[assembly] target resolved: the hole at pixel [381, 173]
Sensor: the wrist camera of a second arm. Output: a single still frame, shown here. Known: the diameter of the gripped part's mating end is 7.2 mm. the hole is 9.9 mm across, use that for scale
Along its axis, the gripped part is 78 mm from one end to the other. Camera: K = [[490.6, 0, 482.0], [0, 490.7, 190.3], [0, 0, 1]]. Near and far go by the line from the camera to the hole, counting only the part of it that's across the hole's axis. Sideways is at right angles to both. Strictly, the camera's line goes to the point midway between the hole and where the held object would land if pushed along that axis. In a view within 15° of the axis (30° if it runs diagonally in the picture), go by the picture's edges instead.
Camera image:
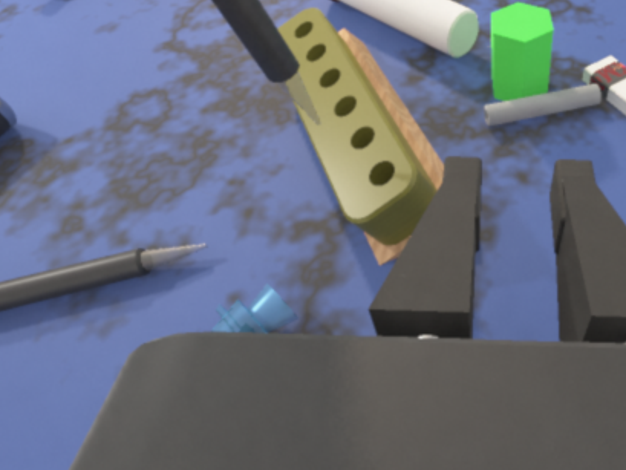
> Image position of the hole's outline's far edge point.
(374, 165)
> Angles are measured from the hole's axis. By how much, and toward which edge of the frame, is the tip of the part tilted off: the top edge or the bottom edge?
11° toward the bottom edge
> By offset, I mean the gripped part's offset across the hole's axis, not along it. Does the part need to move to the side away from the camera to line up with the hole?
No
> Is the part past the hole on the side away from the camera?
Yes
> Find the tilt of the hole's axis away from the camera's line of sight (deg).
43 degrees
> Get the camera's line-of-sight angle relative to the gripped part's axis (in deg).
55 degrees
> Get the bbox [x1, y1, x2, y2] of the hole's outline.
[368, 160, 394, 186]
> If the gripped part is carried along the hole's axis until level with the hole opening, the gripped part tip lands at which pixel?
(352, 154)
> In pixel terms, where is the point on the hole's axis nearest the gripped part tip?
(350, 142)
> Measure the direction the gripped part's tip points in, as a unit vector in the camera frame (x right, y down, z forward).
[0.23, 0.61, 0.76]
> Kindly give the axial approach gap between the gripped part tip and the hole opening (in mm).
19.7 mm
